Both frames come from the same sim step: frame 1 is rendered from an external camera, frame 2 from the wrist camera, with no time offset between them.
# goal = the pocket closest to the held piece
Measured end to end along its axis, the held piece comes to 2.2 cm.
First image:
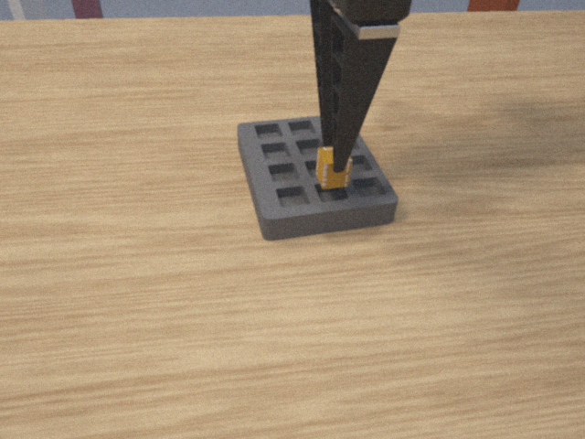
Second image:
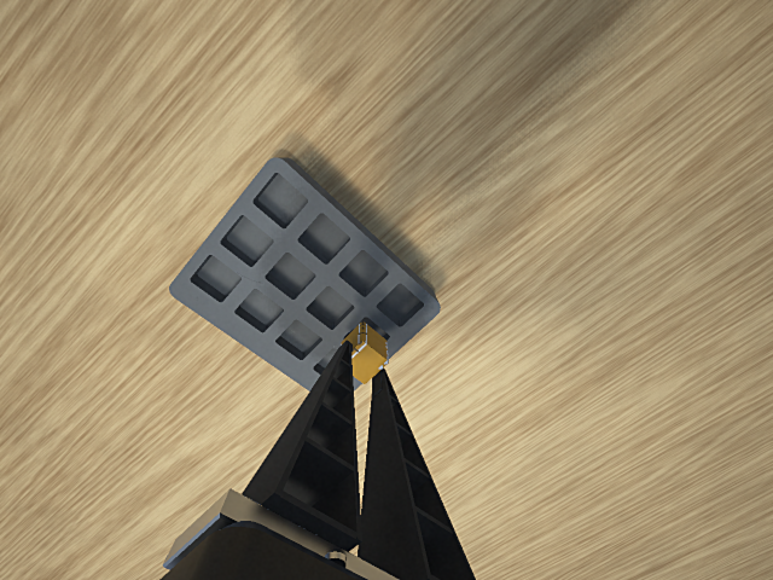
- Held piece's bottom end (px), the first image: (332, 179)
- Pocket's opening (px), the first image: (331, 191)
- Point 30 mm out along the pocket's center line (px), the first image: (335, 157)
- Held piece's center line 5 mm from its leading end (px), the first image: (332, 173)
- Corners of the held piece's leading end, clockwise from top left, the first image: (315, 172), (340, 169), (349, 186), (322, 189)
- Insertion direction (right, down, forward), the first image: [-0.04, 0.74, 0.68]
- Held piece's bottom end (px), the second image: (364, 341)
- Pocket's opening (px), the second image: (366, 337)
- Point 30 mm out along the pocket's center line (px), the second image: (366, 366)
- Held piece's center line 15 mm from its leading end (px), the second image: (363, 356)
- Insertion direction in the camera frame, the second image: [-0.05, -0.37, 0.93]
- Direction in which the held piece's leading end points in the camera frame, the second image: [-0.05, -0.37, 0.93]
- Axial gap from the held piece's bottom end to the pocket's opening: 9 mm
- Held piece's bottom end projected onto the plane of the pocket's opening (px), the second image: (364, 334)
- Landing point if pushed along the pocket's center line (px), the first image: (330, 189)
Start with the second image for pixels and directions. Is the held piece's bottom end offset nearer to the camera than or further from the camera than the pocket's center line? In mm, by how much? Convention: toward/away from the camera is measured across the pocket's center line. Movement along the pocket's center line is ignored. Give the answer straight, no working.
2 mm nearer
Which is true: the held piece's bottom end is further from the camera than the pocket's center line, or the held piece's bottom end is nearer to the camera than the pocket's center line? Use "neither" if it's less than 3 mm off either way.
neither
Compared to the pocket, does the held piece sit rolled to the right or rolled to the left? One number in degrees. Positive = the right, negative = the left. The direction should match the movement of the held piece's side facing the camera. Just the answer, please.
0.0
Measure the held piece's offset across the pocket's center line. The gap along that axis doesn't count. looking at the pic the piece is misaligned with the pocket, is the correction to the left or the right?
to the right
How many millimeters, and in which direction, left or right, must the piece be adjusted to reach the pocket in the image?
2 mm, right
